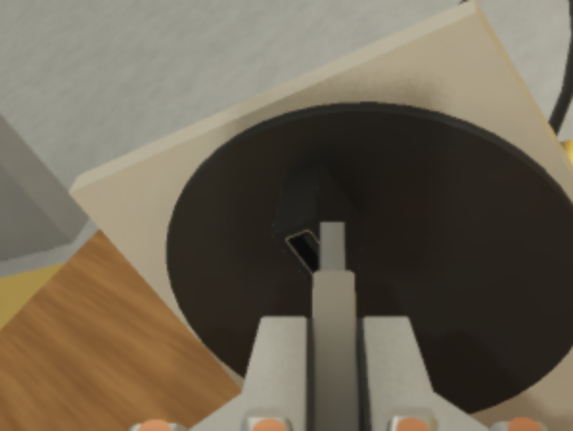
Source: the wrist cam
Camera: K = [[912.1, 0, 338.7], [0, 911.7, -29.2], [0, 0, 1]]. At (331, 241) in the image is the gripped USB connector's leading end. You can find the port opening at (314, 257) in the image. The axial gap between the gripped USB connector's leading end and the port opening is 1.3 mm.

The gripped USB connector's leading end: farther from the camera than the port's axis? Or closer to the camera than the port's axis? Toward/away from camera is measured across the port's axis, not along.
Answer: Closer

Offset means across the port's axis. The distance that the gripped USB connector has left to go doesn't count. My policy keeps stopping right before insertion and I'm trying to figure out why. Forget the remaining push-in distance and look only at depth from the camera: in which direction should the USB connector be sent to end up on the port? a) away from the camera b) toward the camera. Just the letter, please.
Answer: a

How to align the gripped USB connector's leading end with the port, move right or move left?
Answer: Left

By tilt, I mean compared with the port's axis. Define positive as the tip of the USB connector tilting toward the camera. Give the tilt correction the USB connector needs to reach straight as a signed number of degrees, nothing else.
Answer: -9

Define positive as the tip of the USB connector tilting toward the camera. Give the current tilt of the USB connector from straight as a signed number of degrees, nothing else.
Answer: 9

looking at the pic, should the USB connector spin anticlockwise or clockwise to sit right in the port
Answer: anticlockwise

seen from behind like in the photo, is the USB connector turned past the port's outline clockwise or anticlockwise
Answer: clockwise
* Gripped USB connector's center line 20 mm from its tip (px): (333, 340)
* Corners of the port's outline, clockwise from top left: (286, 239), (308, 230), (342, 275), (320, 283)
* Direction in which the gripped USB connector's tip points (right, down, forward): [-0.02, -0.60, 0.80]
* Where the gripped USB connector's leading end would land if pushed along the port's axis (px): (332, 236)
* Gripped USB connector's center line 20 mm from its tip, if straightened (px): (318, 327)
